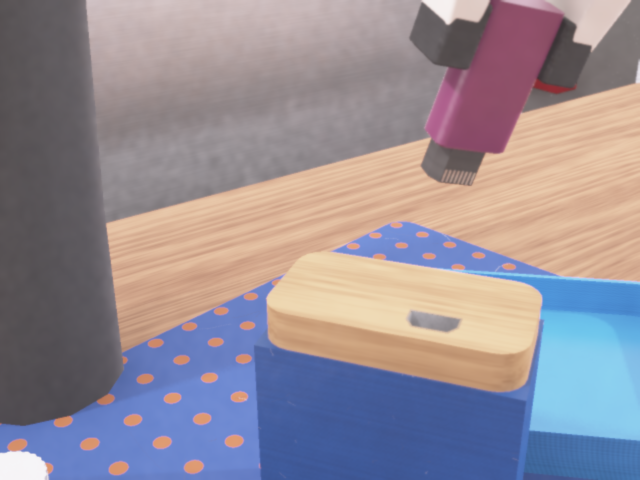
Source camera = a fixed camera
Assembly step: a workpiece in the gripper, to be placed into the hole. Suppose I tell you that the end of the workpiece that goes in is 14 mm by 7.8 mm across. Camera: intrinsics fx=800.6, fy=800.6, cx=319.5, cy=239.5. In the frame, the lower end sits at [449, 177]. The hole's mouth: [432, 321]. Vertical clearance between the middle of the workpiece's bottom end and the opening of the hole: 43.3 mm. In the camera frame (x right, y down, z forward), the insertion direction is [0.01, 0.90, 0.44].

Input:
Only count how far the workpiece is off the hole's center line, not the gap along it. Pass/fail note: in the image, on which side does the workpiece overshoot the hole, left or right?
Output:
Right

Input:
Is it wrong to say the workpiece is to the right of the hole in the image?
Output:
No

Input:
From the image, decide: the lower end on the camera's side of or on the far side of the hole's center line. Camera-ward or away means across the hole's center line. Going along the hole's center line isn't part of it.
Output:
Far side

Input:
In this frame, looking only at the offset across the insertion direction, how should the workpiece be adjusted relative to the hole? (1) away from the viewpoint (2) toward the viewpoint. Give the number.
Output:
2

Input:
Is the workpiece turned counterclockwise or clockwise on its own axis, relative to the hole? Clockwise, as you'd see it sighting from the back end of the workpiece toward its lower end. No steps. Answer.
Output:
Counterclockwise

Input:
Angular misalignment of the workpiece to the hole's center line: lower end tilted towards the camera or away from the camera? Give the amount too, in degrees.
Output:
3 deg away

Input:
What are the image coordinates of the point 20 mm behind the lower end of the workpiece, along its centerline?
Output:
[477, 107]

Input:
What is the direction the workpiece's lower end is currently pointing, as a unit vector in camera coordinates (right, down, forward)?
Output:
[-0.27, 0.82, 0.50]

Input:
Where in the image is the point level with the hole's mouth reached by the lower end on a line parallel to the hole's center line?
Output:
[439, 319]

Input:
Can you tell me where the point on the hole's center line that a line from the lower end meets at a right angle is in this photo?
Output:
[441, 178]
